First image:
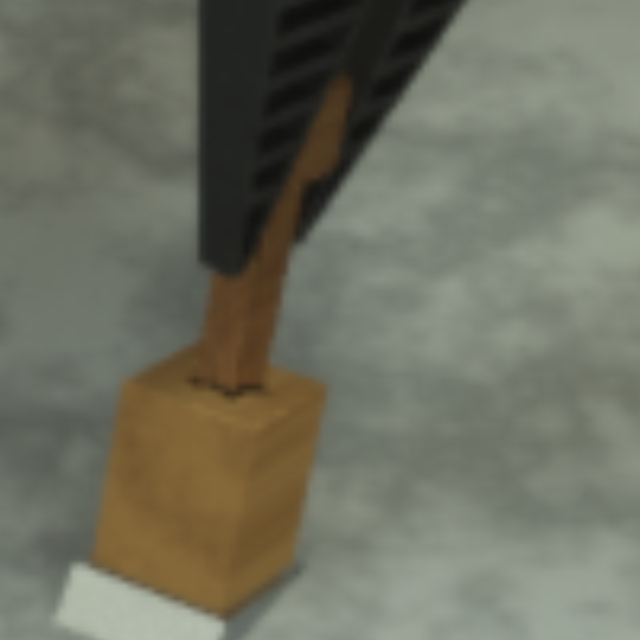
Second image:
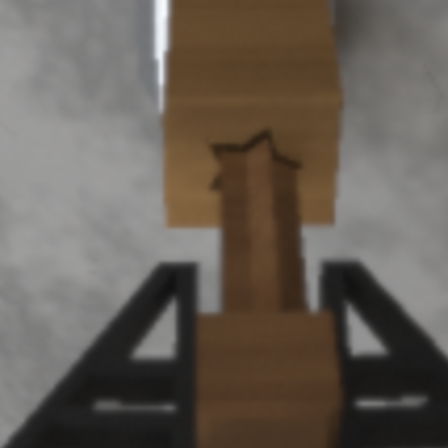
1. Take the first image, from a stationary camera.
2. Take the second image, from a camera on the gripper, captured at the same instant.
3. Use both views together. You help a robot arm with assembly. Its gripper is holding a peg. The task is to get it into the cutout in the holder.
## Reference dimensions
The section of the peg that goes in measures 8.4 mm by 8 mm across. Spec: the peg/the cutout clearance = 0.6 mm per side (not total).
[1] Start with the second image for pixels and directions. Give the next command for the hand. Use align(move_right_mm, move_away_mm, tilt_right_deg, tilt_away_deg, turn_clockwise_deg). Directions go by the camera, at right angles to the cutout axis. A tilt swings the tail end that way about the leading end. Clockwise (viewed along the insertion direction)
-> align(-0.2, 0.1, 0, 0, 0)
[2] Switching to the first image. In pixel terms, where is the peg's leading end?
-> (226, 379)
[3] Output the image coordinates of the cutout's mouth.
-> (226, 381)
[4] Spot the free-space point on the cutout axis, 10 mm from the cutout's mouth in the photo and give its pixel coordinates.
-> (241, 302)
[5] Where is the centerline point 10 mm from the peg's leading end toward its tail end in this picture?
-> (242, 300)
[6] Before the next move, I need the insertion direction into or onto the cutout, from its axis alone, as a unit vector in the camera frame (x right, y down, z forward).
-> [-0.10, 0.86, 0.51]
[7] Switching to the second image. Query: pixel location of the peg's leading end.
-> (253, 167)
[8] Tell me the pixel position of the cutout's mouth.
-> (251, 167)
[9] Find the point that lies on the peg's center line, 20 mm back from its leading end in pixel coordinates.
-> (260, 303)
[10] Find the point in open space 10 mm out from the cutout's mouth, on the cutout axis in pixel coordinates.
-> (254, 230)
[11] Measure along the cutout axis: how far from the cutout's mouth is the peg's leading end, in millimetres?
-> 0.2 mm
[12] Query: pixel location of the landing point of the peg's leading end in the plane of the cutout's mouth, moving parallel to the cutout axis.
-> (253, 166)
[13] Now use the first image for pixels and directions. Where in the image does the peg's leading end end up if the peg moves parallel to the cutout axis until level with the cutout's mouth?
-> (226, 380)
